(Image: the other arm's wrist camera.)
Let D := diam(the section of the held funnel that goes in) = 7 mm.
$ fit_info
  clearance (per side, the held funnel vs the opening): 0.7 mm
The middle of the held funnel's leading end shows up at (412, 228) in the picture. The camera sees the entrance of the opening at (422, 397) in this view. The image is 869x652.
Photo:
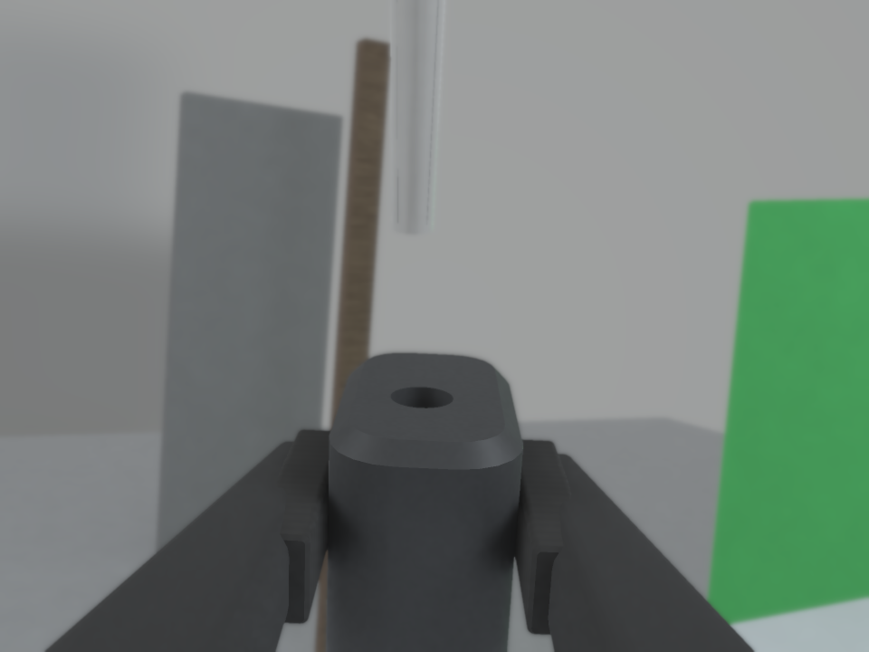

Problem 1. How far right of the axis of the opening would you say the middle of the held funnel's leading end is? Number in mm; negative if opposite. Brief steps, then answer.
Leading end at (412, 228), opening at (422, 397)
Gap along the axis ≈ 21.7 mm
Pushed straight in, it lands at (406, 383)
Its miss has a component of 16.4 px left
Scale that way ≈ 7.33 px/mm
Offset = 16.4 / 7.33 = 2.2 mm
=> -2.2
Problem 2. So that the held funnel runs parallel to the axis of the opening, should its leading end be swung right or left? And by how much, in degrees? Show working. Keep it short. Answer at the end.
Leading end at (412, 228)
20 mm back along its center line: (415, 73)
If it were straight, that would be at (418, 72)
The difference has a component of 2.1 px left
At about 7.93 px/mm, that's 2.1 / 7.93 = 0.3 mm
Its tail end leans asin(0.3 / 20) = 1° that way, so its leading end points right
=> 1° left
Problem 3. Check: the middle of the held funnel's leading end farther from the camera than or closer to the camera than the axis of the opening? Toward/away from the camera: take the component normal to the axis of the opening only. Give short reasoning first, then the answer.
Leading end at (412, 228), opening at (422, 397)
Gap along the axis ≈ 21.7 mm
Pushed straight in, it lands at (406, 383)
Its miss has a component of 12.9 px farther from the camera
Scale that way ≈ 2.4 px/mm
Offset = 12.9 / 2.4 = 5.4 mm
=> farther
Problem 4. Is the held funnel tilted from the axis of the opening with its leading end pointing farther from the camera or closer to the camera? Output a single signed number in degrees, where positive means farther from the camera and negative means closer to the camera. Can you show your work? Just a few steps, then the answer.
If it were straight, the held funnel would be seen about 81° from end-on
It's seen about 74° from end-on
Its tail end leans 81 - 74 = 7° closer to the camera, so its leading end points farther from the camera
=> 7
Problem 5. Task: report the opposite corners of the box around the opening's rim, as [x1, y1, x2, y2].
[390, 386, 453, 408]
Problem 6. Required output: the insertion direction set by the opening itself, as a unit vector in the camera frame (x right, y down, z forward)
[-0.05, 0.97, 0.26]
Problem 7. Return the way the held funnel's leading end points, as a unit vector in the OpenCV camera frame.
[-0.03, 0.93, 0.38]
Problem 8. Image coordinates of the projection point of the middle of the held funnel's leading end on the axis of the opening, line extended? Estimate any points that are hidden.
(429, 236)
